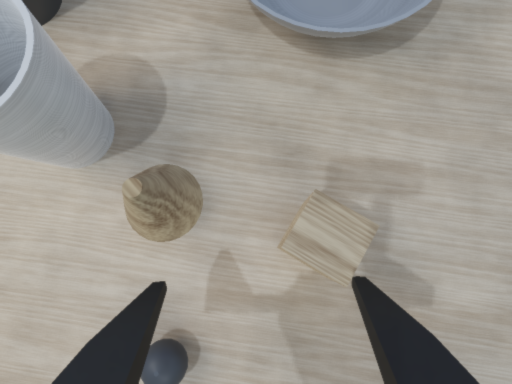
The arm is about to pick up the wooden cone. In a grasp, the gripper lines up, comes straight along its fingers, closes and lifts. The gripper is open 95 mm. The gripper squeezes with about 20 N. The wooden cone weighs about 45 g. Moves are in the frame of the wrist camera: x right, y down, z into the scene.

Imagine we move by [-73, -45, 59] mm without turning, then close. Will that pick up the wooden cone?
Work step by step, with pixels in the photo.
Open fingertips: [88, 196] and [221, 192]
Their height above the table: 26 mm
Way in: clear.
The fingers overlap it by 24 mm from their tips.
Width at the pads: 41 mm
Once gripped, the pads press on it about 25° from head-on.
Weight: about 45 g
Center of mass: [155, 198]
The pads can hold that.
Answer: Yes.
